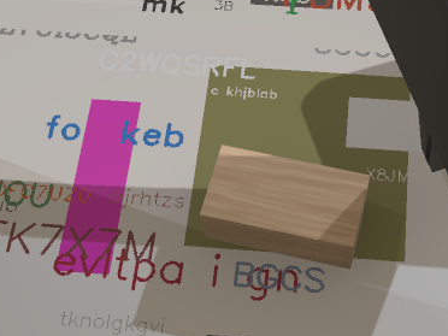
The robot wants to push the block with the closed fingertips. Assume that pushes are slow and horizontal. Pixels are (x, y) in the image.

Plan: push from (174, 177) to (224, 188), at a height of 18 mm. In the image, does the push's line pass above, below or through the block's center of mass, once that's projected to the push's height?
Through it

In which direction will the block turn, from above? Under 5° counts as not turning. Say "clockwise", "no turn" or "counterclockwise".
no turn
